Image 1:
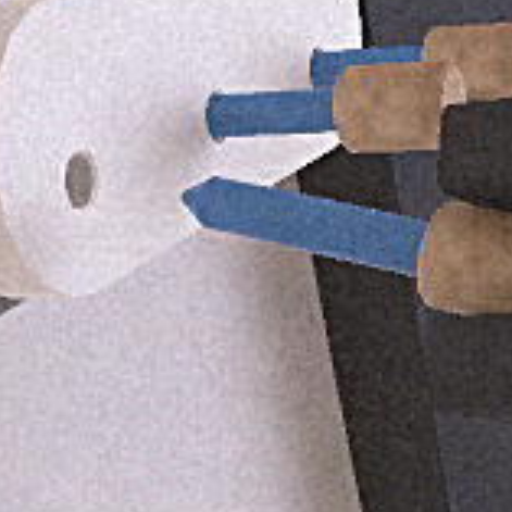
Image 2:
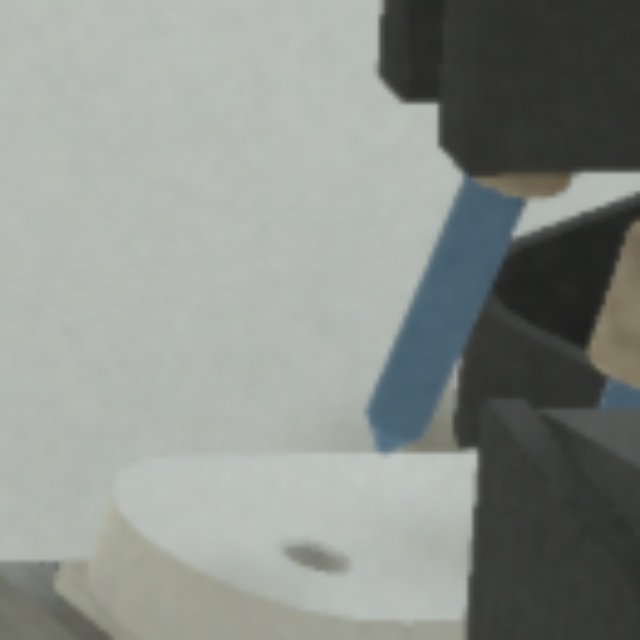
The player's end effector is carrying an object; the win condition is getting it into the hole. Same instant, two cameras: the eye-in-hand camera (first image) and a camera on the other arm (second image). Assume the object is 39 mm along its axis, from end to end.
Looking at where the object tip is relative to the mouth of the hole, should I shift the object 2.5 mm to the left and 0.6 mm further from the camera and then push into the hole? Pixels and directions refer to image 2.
Not yet. Swing the object's rear end 4.5° to the left and 11.9° further from the camera, pivoting on its tip. Then make that move, and slide it straight in.
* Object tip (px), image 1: (184, 196)
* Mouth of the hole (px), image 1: (82, 181)
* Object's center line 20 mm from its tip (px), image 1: (371, 237)
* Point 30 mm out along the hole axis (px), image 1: (367, 168)
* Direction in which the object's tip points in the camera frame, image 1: [-0.93, -0.25, 0.26]
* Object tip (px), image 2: (382, 451)
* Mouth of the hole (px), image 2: (315, 555)
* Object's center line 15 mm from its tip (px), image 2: (449, 295)
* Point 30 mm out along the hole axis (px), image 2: (425, 209)
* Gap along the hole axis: 10.4 mm
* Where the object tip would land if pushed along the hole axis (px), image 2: (345, 568)
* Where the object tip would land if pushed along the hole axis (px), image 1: (92, 200)
